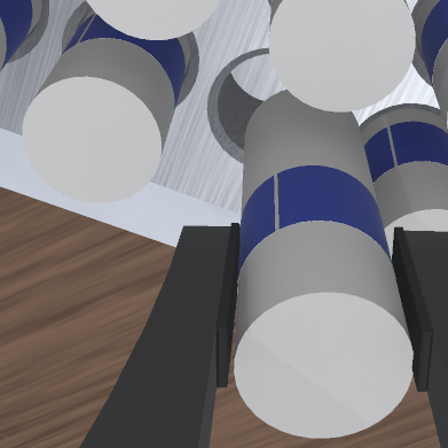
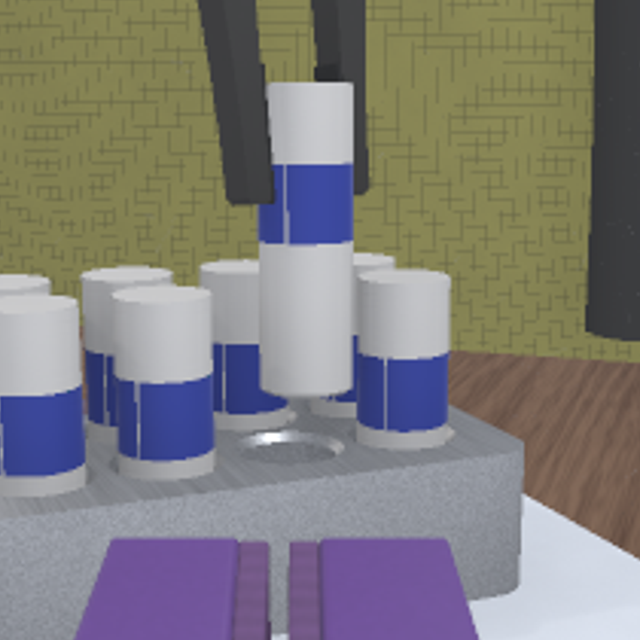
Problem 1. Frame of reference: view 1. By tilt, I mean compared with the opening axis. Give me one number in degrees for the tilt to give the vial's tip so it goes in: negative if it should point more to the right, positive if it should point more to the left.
-2°

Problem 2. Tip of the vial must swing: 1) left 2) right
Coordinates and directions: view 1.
2

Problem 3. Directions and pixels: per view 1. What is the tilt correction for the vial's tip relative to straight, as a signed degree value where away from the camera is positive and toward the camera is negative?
-2°

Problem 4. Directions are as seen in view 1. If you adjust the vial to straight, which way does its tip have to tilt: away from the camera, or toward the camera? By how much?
Toward the camera, 2 degrees

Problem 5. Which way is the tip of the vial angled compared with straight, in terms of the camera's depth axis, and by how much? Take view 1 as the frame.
Away from the camera, 2°

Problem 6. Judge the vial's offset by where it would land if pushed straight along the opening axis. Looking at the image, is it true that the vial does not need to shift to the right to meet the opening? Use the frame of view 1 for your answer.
Yes

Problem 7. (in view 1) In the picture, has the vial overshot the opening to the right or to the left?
It has overshot to the right.

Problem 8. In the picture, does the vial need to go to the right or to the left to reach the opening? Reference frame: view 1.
It needs to go to the left.
